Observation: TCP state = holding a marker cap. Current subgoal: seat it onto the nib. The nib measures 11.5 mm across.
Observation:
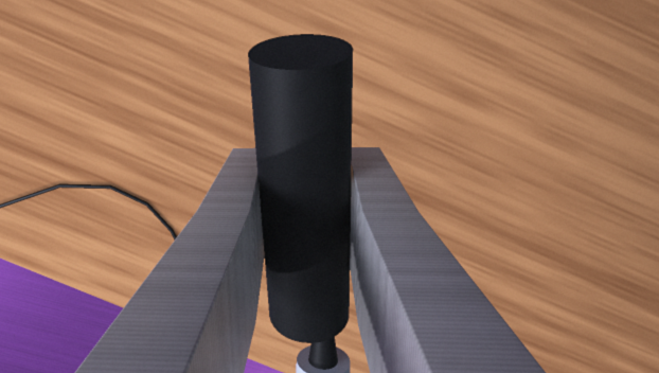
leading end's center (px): (308, 312)
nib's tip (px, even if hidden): (323, 321)
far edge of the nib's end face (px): (323, 316)
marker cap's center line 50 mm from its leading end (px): (300, 65)
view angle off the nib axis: 57 degrees
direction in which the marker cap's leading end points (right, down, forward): [0.07, 0.87, 0.49]
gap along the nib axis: 2 mm
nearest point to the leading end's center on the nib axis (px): (323, 312)
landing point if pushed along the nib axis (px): (308, 321)

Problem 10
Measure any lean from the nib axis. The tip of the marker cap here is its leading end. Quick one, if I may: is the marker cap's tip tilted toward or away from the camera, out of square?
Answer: Away

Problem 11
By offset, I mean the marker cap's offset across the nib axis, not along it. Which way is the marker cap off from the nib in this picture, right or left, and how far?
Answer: Left, 3 mm

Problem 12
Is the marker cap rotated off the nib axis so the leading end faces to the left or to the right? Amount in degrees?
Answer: right, 1 degree
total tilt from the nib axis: 14 degrees
